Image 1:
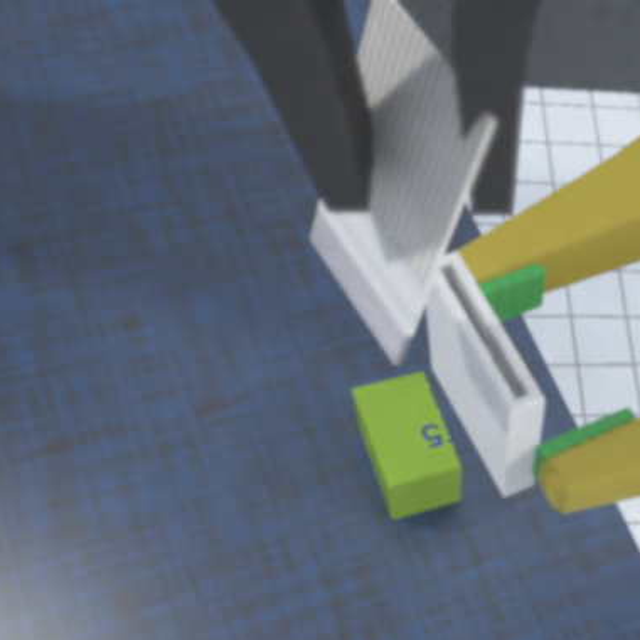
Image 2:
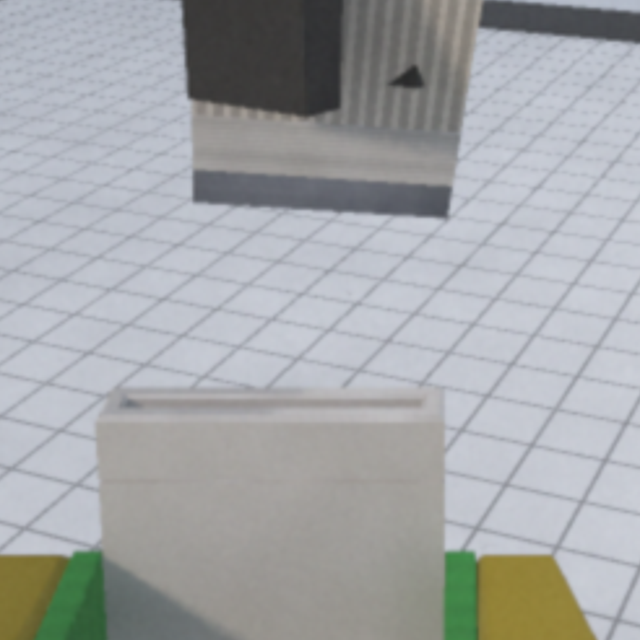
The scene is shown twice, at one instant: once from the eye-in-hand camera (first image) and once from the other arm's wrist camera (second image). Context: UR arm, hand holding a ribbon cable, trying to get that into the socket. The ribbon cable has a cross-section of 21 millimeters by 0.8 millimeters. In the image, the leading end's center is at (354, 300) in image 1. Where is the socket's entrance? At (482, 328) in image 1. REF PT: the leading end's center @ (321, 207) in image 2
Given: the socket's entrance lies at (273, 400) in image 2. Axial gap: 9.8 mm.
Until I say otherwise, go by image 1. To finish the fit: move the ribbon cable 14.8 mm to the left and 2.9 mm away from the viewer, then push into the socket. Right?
Not yet. That move goes the wrong way. Swing the ribbon cable's tail end 24 degrees to the left and 17 degrees toward the viewer, pivoting on its leading end. Twist it 2 degrees clockwise, as seen from its tail end. Move the ribbon cable 14.8 mm to the right and 2.9 mm away from the viewer. Then guide it straight in.
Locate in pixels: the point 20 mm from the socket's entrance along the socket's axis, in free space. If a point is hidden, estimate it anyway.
(482, 204)
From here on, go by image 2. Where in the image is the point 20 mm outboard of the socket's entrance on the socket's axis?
(266, 141)
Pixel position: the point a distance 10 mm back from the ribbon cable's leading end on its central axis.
(327, 121)
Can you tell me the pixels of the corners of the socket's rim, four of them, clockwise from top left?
(128, 395), (422, 395), (421, 406), (122, 406)
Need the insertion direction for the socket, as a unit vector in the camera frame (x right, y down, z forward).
[0.00, 0.98, 0.21]
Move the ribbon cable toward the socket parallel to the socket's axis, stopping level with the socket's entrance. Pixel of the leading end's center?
(323, 317)
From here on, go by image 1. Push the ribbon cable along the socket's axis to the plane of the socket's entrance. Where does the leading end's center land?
(366, 353)
